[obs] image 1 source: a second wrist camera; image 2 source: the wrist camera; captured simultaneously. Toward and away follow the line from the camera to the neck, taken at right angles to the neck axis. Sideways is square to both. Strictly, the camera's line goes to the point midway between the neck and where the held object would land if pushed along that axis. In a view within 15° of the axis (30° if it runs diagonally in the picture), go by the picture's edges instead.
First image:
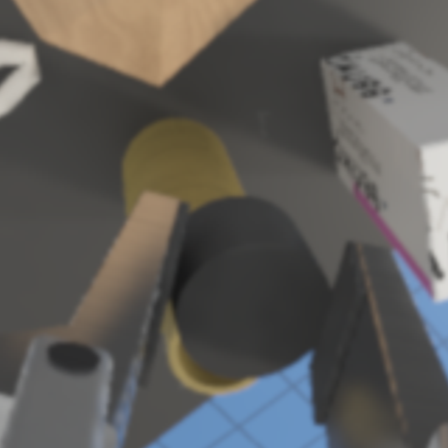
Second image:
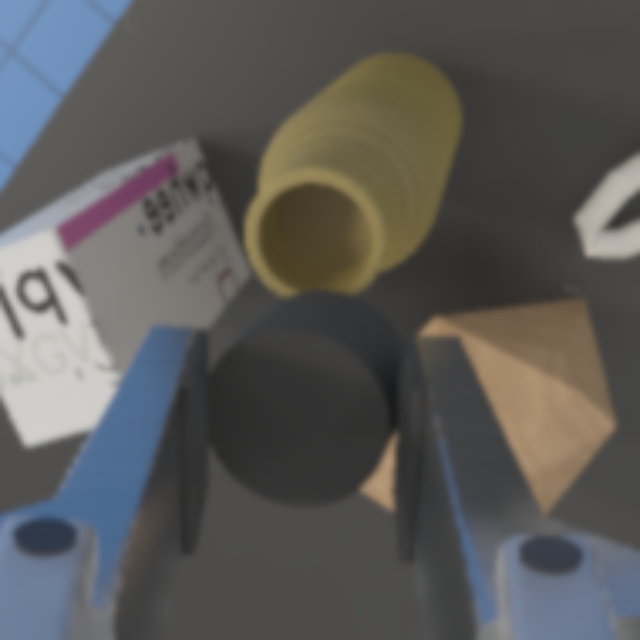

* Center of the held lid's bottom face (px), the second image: (326, 372)
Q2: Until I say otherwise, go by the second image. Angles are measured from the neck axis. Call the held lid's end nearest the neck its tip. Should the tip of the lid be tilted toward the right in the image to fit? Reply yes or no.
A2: no
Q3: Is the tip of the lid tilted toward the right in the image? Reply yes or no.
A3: yes
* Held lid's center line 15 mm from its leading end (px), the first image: (254, 312)
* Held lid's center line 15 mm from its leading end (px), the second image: (295, 419)
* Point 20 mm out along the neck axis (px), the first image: (241, 422)
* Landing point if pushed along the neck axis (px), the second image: (328, 367)
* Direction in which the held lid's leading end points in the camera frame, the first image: [-0.21, -0.31, 0.93]
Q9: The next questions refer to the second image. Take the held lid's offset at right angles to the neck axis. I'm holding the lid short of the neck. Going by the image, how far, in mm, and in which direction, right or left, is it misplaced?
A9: 8.9 mm, right
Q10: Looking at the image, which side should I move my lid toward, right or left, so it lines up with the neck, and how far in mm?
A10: Left, 8.9 mm
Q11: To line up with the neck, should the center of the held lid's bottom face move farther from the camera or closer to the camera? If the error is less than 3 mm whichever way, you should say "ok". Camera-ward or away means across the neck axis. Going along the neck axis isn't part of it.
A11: Closer
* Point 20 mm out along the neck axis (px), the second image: (278, 292)
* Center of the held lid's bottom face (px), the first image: (233, 260)
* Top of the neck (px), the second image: (314, 239)
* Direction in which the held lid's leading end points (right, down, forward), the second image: [0.25, -0.20, 0.95]
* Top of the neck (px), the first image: (222, 350)
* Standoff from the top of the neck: 1.8 mm
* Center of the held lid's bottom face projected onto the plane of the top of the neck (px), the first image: (231, 255)
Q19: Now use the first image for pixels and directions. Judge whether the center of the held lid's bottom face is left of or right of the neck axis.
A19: Right
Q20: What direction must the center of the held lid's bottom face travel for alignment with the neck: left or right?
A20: Left
